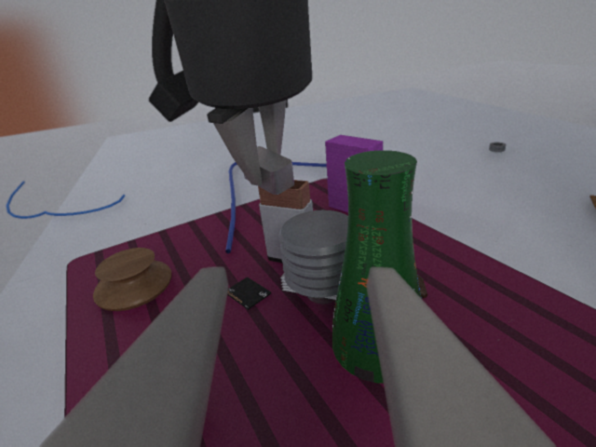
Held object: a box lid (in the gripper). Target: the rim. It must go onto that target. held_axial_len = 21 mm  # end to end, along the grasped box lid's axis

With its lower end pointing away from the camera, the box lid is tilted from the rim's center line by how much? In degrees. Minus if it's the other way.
10
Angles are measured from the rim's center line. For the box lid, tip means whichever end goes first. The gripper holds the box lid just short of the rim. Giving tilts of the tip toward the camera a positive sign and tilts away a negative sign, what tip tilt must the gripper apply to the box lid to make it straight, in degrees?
+10°
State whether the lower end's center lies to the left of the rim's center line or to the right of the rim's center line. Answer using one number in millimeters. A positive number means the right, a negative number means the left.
-11.2
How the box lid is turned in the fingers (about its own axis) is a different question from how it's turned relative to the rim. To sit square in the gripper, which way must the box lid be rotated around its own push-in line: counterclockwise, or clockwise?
It must be rotated counterclockwise, by 23 degrees.
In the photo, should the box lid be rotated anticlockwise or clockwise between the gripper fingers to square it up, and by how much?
It should be rotated 23° anticlockwise between the fingers.
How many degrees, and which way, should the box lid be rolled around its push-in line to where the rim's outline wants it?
23° counterclockwise.
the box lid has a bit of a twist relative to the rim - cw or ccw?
cw
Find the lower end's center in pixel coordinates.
(268, 180)
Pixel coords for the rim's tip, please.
(283, 183)
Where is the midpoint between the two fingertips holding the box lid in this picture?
(266, 174)
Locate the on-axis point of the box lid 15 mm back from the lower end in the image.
(266, 164)
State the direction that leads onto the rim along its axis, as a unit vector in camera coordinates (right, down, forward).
[0.10, 0.87, 0.48]
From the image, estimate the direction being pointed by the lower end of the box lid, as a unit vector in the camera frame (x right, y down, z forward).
[0.09, 0.78, 0.62]
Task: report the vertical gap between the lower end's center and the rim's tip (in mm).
3.8
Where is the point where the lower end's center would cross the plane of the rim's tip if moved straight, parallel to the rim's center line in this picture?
(269, 185)
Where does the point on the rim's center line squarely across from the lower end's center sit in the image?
(282, 179)
